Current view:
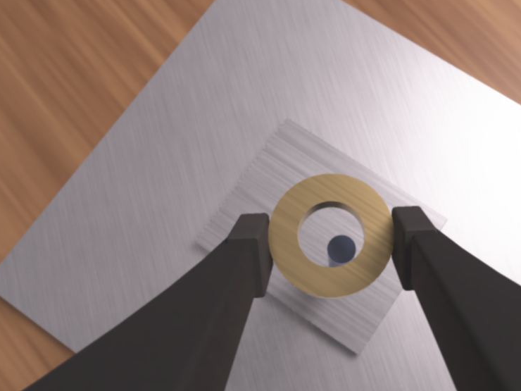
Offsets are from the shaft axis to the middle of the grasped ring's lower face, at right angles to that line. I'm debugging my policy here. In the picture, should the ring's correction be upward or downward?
Downward
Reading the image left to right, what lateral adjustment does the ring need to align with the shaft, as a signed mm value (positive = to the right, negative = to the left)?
+3 mm
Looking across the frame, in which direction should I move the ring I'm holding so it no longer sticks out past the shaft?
To the right.
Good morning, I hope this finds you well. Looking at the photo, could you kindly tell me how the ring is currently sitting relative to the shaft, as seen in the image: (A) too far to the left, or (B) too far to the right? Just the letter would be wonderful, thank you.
A
